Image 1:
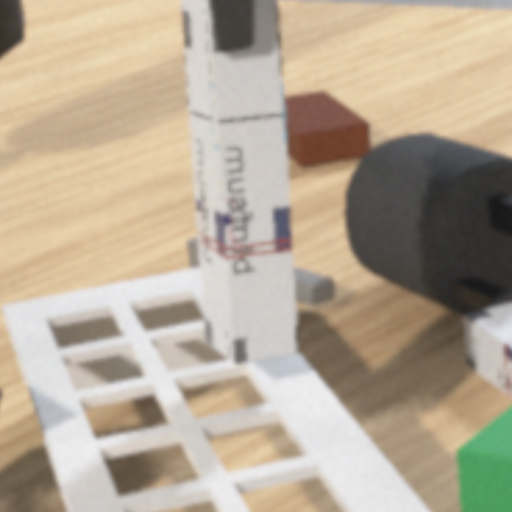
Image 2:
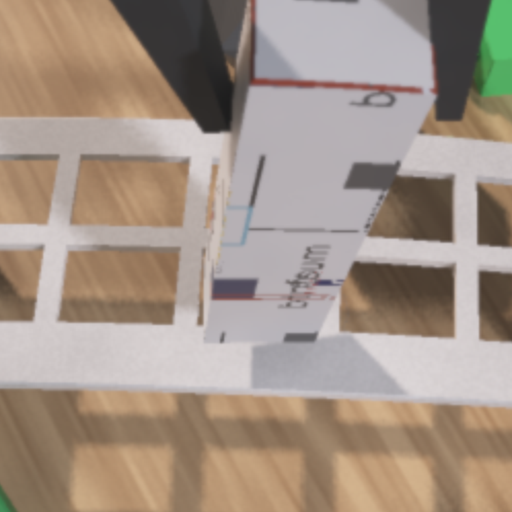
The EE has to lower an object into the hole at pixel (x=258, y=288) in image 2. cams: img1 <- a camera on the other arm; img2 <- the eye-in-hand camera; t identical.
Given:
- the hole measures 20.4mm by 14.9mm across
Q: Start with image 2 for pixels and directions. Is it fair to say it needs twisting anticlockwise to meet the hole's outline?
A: No

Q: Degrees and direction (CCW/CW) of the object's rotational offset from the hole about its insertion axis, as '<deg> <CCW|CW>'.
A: 5 CCW

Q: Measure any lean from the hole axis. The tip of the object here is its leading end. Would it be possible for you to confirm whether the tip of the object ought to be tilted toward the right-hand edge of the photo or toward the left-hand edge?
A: It ought to be tilted toward the right-hand edge.

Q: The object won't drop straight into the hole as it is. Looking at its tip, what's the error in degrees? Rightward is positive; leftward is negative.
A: -5°

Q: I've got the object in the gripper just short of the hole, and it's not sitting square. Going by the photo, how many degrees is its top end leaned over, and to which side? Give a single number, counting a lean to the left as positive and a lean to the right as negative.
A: -5°

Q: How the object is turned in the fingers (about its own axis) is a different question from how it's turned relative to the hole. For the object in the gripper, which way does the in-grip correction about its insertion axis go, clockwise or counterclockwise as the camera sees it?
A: clockwise

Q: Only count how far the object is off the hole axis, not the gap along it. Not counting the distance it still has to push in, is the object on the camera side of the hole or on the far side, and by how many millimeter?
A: On the camera side, 6.8 mm.

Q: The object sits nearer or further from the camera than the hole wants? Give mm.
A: Nearer, 6.8 mm.

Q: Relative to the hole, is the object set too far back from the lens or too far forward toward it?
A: Too far forward toward the lens, 6.8 mm.

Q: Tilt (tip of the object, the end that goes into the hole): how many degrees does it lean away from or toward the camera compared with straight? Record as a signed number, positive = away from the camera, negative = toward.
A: 4°

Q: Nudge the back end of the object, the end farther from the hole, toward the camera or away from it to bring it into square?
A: Away from it

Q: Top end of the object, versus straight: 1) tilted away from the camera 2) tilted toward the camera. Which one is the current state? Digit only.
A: 2
